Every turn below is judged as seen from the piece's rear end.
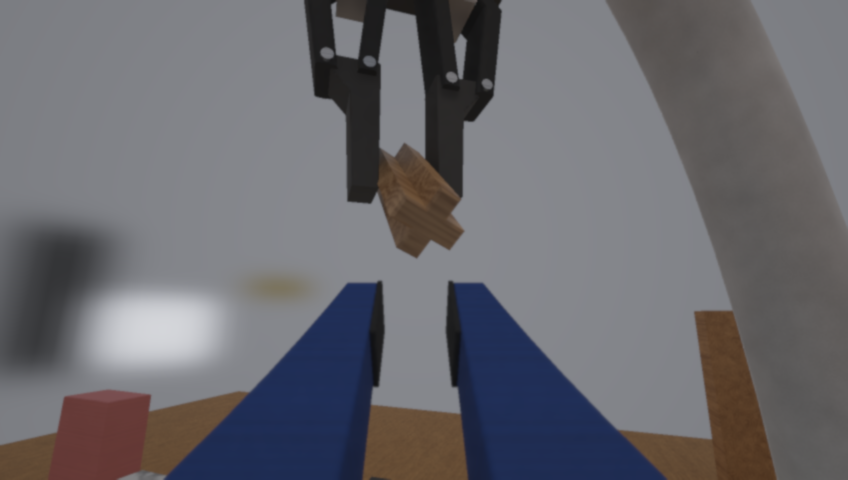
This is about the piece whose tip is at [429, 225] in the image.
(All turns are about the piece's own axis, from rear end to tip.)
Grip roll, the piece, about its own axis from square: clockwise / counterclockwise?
Counterclockwise
